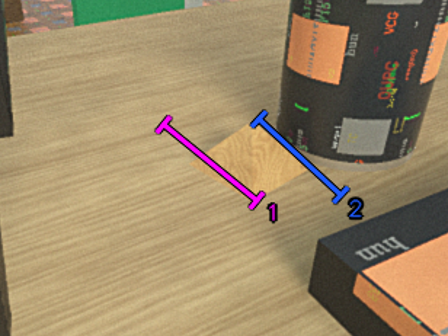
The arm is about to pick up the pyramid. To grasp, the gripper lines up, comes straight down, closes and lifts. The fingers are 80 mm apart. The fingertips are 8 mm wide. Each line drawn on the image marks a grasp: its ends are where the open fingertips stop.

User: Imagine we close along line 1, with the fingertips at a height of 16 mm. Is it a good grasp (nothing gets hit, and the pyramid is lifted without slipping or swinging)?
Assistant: No.
